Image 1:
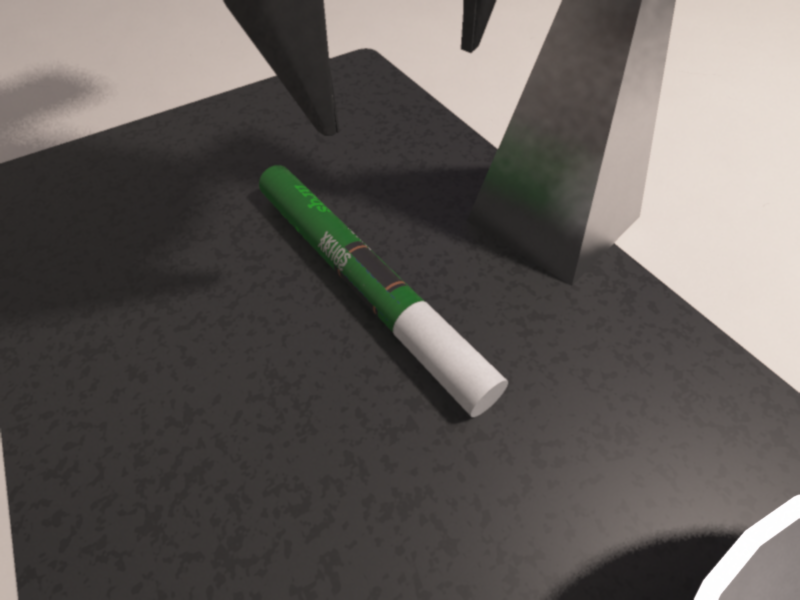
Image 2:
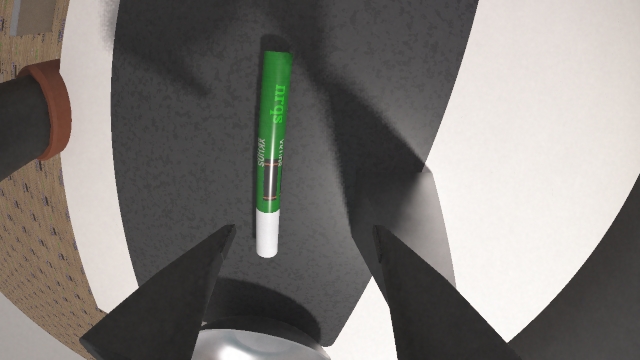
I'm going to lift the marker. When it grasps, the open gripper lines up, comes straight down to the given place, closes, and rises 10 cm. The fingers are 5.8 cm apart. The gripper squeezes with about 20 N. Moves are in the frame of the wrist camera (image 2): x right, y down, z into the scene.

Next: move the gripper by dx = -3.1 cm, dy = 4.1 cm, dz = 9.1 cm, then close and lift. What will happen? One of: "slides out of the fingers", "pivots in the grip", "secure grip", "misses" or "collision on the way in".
misses
